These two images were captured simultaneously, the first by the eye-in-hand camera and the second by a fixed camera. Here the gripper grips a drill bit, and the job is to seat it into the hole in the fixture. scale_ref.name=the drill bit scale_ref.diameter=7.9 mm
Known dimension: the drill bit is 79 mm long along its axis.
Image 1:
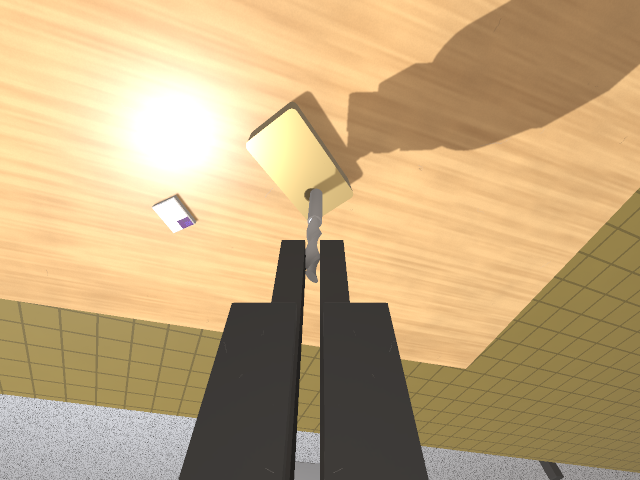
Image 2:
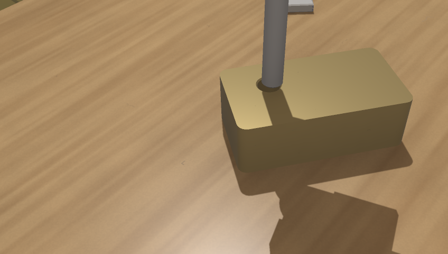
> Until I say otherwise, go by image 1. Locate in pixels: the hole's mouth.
x=311, y=195
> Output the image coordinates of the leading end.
x=316, y=193
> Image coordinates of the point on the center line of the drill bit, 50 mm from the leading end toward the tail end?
x=313, y=237
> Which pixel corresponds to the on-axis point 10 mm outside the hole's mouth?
x=312, y=202
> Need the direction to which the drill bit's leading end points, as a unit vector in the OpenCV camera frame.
[0.01, -0.56, 0.83]
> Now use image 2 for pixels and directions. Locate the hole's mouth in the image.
x=268, y=84
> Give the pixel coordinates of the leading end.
x=272, y=83
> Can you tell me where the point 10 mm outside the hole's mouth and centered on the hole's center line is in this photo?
x=269, y=62
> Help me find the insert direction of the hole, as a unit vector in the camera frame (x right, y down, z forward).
[0.03, 0.74, 0.67]
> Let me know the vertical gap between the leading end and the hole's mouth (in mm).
3 mm
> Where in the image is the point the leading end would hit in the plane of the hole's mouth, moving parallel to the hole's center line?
x=271, y=89
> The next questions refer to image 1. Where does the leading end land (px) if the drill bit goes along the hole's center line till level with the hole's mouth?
x=316, y=191
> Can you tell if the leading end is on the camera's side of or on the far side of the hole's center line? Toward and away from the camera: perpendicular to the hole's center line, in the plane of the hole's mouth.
Camera's side
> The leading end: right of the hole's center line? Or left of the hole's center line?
Right
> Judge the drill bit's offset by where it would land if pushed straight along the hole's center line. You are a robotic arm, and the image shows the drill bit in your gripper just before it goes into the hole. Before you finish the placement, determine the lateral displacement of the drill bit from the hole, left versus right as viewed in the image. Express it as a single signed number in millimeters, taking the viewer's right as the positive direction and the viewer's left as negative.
+3 mm
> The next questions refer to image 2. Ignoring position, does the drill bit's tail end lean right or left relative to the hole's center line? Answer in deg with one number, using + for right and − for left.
+1
